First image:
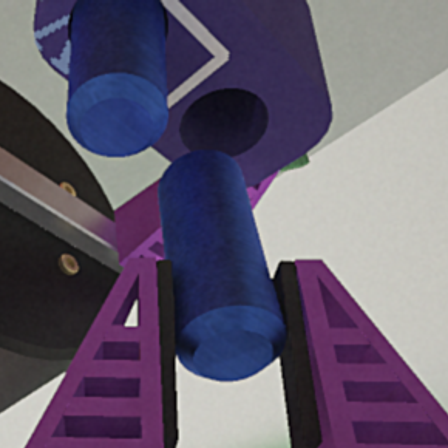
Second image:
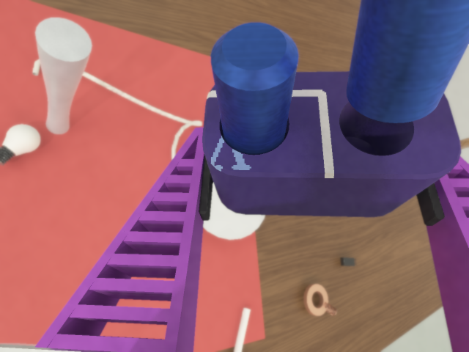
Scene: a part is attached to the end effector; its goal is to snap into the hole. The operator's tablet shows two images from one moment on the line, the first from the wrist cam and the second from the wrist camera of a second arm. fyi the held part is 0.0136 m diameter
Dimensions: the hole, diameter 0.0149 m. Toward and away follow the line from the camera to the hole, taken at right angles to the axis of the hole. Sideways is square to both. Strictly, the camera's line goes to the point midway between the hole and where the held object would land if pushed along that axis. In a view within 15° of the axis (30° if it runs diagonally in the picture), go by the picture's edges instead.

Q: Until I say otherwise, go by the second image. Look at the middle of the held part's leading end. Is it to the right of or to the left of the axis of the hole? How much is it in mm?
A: 0 mm
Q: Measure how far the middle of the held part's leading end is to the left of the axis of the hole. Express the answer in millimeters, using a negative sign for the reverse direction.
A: 0
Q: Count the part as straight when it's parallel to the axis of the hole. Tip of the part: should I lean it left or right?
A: Left.
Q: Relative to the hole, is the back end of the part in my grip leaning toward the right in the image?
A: No
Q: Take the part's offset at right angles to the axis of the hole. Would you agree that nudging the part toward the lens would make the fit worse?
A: Yes
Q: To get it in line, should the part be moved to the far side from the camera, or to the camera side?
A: To the far side from the camera, 5 mm.
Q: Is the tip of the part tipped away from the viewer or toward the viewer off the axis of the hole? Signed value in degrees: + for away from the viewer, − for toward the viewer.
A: -4
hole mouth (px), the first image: (223, 125)
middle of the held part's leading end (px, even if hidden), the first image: (198, 181)
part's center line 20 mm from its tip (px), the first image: (214, 260)
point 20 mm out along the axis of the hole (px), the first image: (232, 215)
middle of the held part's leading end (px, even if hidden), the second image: (388, 100)
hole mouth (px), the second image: (376, 123)
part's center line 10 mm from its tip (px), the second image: (405, 46)
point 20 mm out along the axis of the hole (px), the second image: (427, 47)
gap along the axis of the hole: 12 mm
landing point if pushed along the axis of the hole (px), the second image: (363, 139)
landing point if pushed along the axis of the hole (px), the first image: (195, 128)
